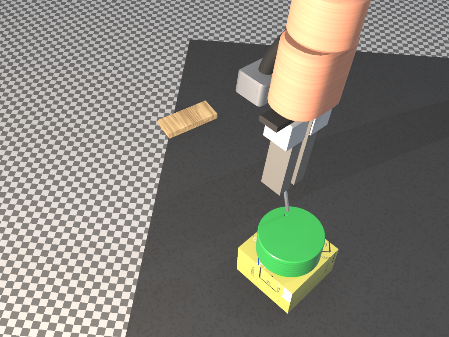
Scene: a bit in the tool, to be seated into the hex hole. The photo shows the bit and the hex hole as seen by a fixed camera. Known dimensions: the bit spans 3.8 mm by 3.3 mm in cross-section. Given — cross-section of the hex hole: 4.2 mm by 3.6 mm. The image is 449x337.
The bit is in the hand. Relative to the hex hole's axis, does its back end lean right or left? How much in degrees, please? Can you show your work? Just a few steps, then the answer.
Tip at (287, 210)
30 mm back along its center line: (285, 196)
If it were straight, that would be at (290, 192)
The difference has a component of 4.2 px left
At about 1.01 px/mm, that's 4.2 / 1.01 = 4.2 mm
Its back end leans asin(4.2 / 30) = 8° that way, so its tip points right
So: left, 8°
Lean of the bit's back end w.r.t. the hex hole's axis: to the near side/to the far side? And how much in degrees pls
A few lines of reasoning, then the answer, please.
Tip at (287, 210)
30 mm back along its center line: (285, 196)
If it were straight, that would be at (290, 192)
The difference has a component of 4.3 px to the near side
At about 0.78 px/mm, that's 4.3 / 0.78 = 5.5 mm
Its back end leans asin(5.5 / 30) = 11° that way, so its tip points to the far side
So: near side, 11°
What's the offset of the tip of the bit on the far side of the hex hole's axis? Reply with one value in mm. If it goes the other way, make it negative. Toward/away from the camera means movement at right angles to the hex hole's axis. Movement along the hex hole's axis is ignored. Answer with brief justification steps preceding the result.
Tip at (287, 210), hex hole at (285, 215)
Gap along the axis ≈ 6.8 mm
Pushed straight in, it lands at (287, 214)
Its miss has a component of 1.3 px to the far side
Scale that way ≈ 0.76 px/mm
Offset = 1.3 / 0.76 = 1.7 mm
So: 1.7
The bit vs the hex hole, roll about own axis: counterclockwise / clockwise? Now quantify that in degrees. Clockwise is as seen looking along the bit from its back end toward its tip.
Unclear from this view: probably between 70° clockwise and 10° counterclockwise. A closer look or another angle would help.
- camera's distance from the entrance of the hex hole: 58.6 cm
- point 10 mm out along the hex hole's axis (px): (286, 209)
